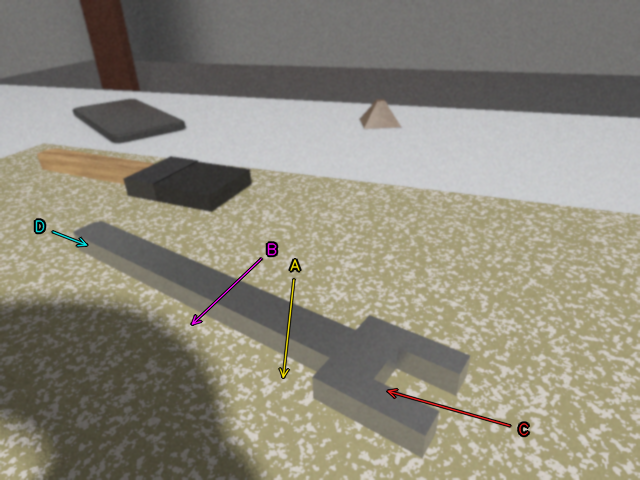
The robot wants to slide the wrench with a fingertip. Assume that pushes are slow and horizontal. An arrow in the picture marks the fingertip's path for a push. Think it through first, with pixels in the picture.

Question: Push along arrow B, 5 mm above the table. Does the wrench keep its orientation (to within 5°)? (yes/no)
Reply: Center of mass: (235, 303)
Path: (261, 258) to (192, 324)
Looking along the push, its line passes 8 mm right of the center of mass.
Pushing on the right turns it counterclockwise.
Answer: no
